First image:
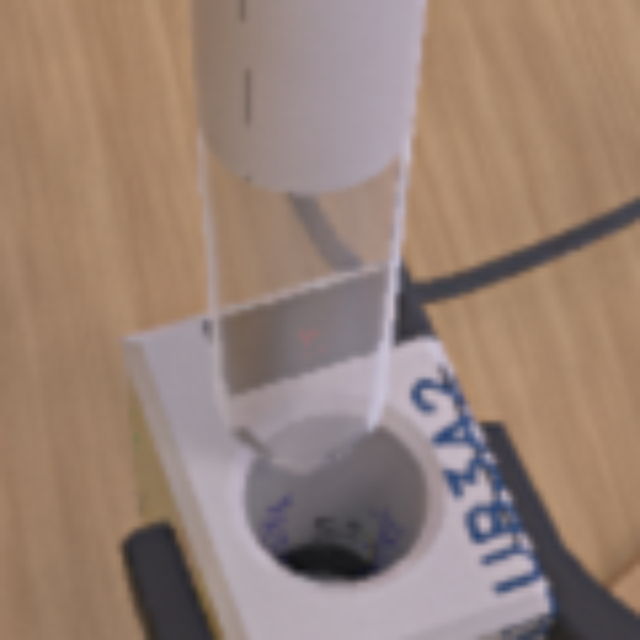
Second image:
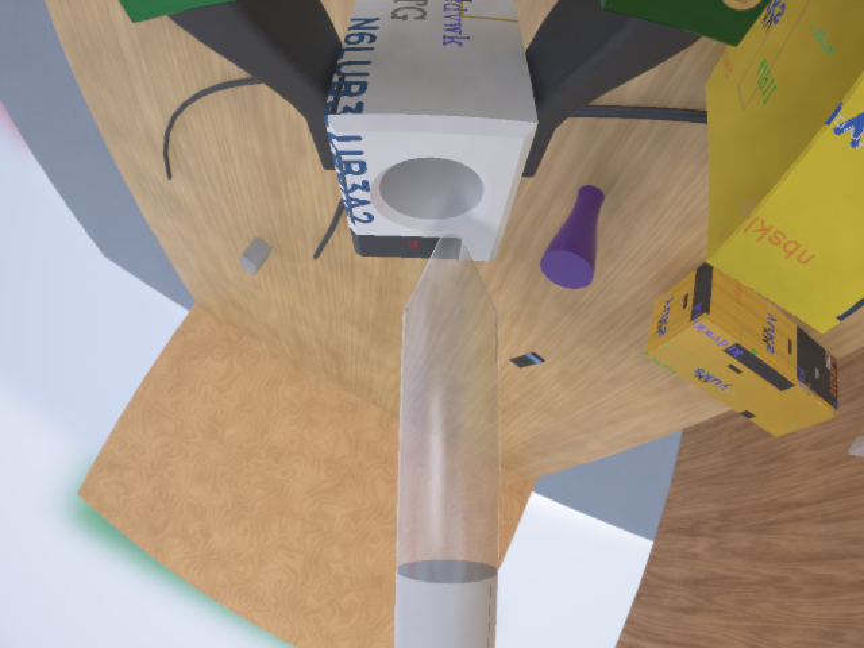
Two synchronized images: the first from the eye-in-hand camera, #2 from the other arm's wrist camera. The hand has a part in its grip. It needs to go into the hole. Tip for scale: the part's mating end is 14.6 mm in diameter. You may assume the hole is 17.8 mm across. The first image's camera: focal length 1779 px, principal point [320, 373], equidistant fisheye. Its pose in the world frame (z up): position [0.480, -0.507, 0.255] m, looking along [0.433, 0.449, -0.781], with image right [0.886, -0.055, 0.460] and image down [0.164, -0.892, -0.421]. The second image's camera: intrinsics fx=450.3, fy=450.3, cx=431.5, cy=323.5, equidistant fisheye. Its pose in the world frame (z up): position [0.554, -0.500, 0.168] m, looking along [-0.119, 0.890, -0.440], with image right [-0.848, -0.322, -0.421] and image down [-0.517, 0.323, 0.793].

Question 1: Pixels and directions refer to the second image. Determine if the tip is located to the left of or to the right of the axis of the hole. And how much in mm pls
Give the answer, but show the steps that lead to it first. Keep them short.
Tip at [451, 239], hole at [431, 198]
Gap along the axis ≈ 7.0 mm
Pushed straight in, it lands at [451, 204]
Its miss has a component of 20.2 px right
Scale that way ≈ 5.88 px/mm
Offset = 20.2 / 5.88 = 3.4 mm
Answer: 3.4 mm right
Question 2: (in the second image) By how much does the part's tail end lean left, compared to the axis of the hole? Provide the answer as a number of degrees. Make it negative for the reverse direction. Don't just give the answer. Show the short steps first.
Tip at [451, 239]
50 mm back along its center line: [447, 560]
If it were straight, that would be at [445, 564]
The difference has a component of 2.3 px right
At about 7.15 px/mm, that's 2.3 / 7.15 = 0.3 mm
Its tail end leans asin(0.3 / 50) = 0° that way
Answer: 0
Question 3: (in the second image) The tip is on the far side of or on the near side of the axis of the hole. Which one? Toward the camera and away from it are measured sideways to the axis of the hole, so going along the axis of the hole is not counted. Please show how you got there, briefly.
The second image: tip at [451, 239], hole at [431, 198]
The first image: tip at [299, 456], hole at [337, 491]
Let g be the gap along the axis, d the offset away from the second image's camera, and s the offset to the right in the second image
s ≈ 3.4 mm
In the second image it looks 6.6 mm out along the axis: 0.8 g + 0.59 d - 0.02 s = 6.6
In the first image it looks 2.6 mm out along the axis: 0.4 g + 0.8 d - 0.45 s = 2.6
Solving: g = 7.2 mm, d = 1.6 mm
Answer: far side
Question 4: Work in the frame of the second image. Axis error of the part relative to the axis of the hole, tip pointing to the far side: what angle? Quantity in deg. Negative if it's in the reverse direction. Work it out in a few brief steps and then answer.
If it were straight, the part would be seen about 59° from end-on
It's seen about 62° from end-on
Its tail end leans 62 - 59 = 3° to the far side, so its tip points to the near side
Answer: -3
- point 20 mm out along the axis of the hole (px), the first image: [349, 398]
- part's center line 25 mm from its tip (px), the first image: [301, 312]
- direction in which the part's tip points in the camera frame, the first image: [-0.02, 0.49, 0.87]
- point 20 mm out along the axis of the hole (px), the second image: [427, 307]
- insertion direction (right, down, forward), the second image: [0.03, -0.94, 0.35]
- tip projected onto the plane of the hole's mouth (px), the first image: [296, 486]
